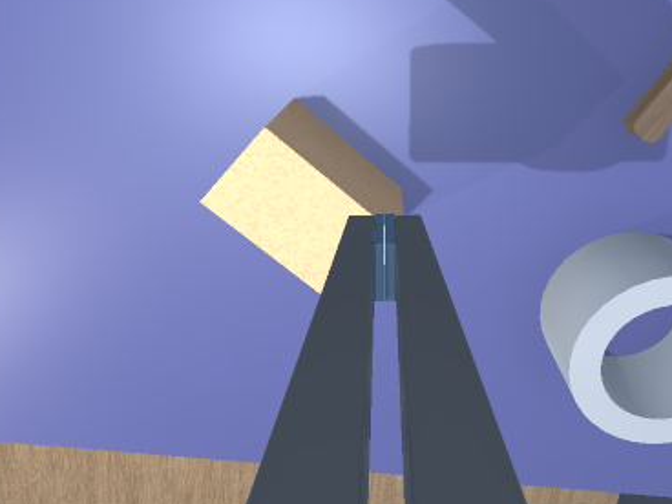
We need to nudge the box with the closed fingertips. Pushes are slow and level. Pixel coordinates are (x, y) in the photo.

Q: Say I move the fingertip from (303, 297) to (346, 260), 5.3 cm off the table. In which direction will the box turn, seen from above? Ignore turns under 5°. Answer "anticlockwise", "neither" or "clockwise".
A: anticlockwise
